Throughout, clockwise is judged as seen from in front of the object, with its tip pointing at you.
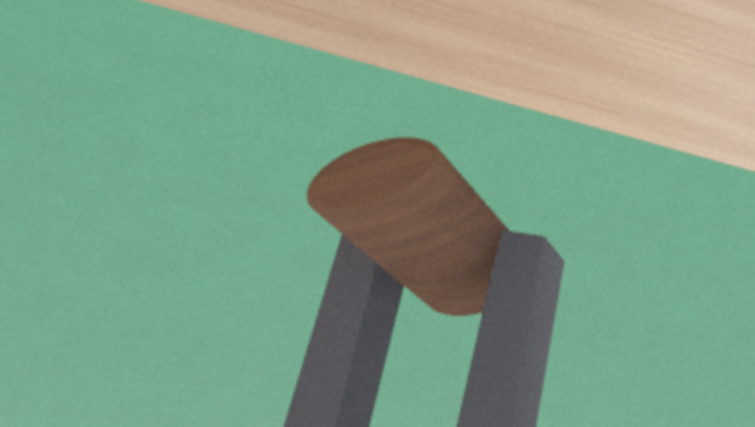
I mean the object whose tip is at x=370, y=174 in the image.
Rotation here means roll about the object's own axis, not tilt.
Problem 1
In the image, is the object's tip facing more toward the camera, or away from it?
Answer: Toward

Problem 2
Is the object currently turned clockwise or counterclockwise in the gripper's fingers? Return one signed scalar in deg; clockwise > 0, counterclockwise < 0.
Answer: -26

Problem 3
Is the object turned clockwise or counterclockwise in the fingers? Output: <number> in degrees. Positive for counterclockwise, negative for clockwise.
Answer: +26
